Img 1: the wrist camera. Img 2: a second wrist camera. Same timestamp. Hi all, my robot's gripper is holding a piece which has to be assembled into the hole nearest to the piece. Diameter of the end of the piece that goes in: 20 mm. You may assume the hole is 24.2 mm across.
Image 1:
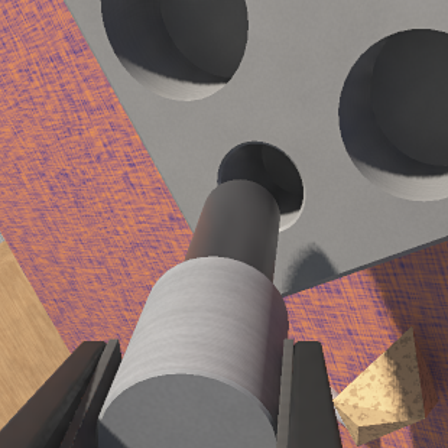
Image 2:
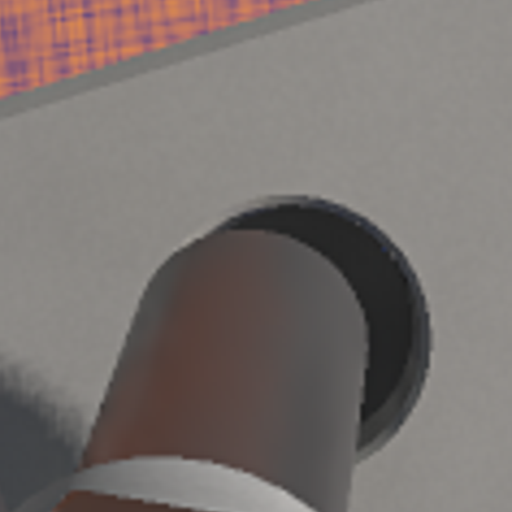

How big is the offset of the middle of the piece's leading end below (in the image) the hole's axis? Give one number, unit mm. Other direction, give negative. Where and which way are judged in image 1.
+3.0
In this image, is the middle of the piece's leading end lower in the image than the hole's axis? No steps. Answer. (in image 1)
yes
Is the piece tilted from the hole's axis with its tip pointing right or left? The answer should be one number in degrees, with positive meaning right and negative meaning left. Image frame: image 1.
-19
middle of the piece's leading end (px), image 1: (241, 217)
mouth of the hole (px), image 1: (260, 188)
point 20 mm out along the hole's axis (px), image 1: (230, 214)
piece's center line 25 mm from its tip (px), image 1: (232, 256)
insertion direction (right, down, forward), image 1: [0.32, -0.49, 0.81]
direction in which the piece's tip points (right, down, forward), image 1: [0.00, -0.51, 0.86]
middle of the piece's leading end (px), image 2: (251, 342)
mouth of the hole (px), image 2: (290, 339)
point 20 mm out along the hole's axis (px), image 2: (284, 350)
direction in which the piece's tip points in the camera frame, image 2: [0.00, -0.51, 0.86]
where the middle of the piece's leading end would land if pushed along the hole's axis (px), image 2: (257, 335)
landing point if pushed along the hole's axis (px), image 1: (261, 199)
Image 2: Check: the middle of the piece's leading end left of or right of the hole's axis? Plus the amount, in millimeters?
3.0 mm left
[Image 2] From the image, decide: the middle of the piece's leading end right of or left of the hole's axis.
left
